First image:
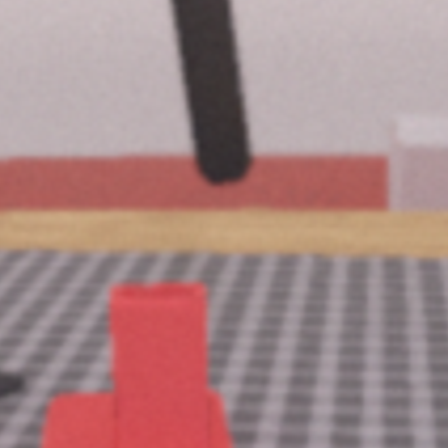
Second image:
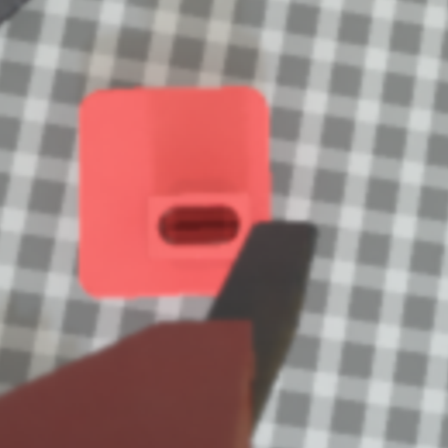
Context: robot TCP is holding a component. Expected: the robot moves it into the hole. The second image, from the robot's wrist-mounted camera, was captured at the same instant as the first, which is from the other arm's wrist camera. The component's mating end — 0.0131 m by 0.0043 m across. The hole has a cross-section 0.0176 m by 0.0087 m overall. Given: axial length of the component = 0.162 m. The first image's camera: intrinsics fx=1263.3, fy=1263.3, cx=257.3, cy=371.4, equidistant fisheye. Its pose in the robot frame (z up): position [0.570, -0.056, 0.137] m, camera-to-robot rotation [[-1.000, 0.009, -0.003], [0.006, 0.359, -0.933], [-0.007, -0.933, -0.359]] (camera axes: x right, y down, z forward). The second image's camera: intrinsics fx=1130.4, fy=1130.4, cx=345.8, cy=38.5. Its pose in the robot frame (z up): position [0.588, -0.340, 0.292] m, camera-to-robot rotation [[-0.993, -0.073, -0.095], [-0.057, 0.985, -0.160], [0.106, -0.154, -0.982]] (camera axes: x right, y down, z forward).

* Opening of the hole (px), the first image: x=157, y=291
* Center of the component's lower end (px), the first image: x=227, y=182
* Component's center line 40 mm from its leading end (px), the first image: x=202, y=16
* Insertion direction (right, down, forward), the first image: [0.01, 0.93, 0.36]
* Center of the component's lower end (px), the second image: x=285, y=227
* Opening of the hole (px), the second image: x=199, y=225
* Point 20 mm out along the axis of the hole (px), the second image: x=196, y=226
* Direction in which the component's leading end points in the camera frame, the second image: [0.02, -0.05, 1.00]
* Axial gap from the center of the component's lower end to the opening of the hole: 25.9 mm
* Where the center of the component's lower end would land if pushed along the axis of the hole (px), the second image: x=278, y=226
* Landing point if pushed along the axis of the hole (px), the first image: x=228, y=290
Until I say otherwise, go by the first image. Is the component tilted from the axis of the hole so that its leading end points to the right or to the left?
Right
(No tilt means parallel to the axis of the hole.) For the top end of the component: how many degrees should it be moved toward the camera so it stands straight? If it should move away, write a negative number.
-12°
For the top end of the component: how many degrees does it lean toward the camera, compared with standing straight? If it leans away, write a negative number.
+12°
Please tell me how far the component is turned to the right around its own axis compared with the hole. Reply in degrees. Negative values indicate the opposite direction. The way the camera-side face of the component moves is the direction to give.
-1
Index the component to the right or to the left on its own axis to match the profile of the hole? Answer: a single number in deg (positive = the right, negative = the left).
1
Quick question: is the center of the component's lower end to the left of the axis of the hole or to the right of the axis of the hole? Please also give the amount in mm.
Right, 16.8 mm
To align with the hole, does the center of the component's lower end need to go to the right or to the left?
Left
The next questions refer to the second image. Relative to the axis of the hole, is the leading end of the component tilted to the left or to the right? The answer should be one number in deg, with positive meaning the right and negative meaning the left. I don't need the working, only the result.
7
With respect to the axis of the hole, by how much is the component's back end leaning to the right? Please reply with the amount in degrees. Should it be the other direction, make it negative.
-7
